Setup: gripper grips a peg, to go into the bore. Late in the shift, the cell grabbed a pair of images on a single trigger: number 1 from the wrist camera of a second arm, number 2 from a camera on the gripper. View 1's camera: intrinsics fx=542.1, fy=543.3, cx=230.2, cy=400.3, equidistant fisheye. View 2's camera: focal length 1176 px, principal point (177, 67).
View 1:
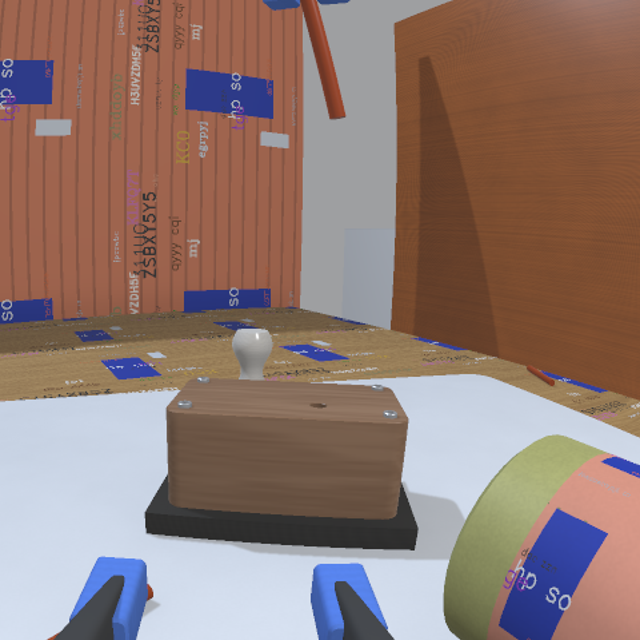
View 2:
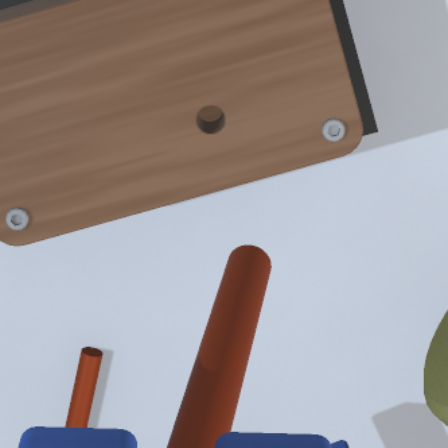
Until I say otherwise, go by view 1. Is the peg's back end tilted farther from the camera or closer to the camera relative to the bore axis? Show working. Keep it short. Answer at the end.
If it were straight, the peg would be seen about 104° from end-on
It's seen about 97° from end-on
Its back end leans 104 - 97 = 7° closer to the camera, so its leading end points farther from the camera
Answer: closer
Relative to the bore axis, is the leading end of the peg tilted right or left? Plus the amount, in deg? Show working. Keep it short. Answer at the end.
Leading end at (337, 118)
30 mm back along its center line: (314, 24)
If it were straight, that would be at (336, 26)
The difference has a component of 21.8 px left
At about 3.41 px/mm, that's 21.8 / 3.41 = 6.4 mm
Its back end leans asin(6.4 / 30) = 12° that way, so its leading end points right
Answer: 12 deg right
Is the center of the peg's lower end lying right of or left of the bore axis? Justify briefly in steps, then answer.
Leading end at (337, 118), bore at (318, 405)
Gap along the axis ≈ 85.9 mm
Pushed straight in, it lands at (328, 404)
Its miss has a component of 10.5 px right
Scale that way ≈ 3.27 px/mm
Offset = 10.5 / 3.27 = 3.2 mm
Answer: right
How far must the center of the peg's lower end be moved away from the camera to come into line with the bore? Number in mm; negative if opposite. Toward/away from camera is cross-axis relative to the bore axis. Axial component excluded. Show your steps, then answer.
View 1: leading end at (337, 118), bore at (318, 405)
View 2: leading end at (249, 264), bore at (210, 120)
Let g be the gap along the axis, d the offset away from view 1's camera, and s the offset to the right in view 1
s ≈ 3.2 mm
In view 1 it looks 82.7 mm out along the axis: 0.96 g + 0.28 d = 82.7
In view 2 it looks 16.2 mm out along the axis: 0.21 g - 0.97 d - 0.15 s = 16.2
Solving: g = 85.7 mm, d = 1.4 mm
Answer: -1.4
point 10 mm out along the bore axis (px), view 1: (320, 373)
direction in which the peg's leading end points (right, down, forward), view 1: [0.22, 0.91, 0.34]
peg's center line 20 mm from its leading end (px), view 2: (221, 364)
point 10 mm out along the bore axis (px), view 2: (211, 132)
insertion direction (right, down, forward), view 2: [0.01, -0.16, 0.99]
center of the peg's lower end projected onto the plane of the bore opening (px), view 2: (226, 109)
